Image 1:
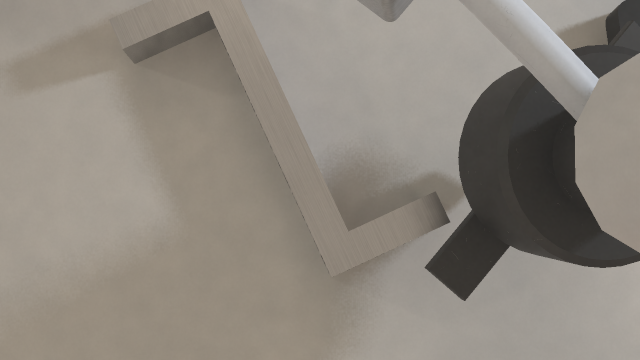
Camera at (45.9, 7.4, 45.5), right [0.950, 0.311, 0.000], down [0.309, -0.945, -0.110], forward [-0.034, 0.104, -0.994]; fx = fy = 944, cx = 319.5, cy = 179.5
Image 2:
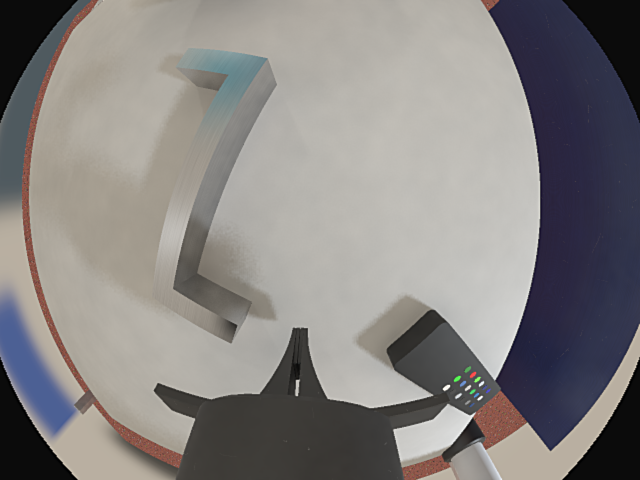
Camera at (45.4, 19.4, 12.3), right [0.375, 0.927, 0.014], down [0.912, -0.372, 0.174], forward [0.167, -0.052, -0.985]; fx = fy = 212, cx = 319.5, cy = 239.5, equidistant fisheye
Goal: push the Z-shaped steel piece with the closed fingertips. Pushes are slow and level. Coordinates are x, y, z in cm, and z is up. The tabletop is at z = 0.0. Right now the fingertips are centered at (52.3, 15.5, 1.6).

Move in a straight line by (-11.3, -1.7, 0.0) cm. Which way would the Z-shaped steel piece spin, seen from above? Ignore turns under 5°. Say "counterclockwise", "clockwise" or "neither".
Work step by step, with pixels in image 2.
The push goes from (301, 336) to (196, 170).
In image 2, it goes mostly up.
The center of mass is at (202, 183).
The push's line passes through the center of mass.
Pushing up, through the center of mass, slides it with almost no turn.
Answer: neither
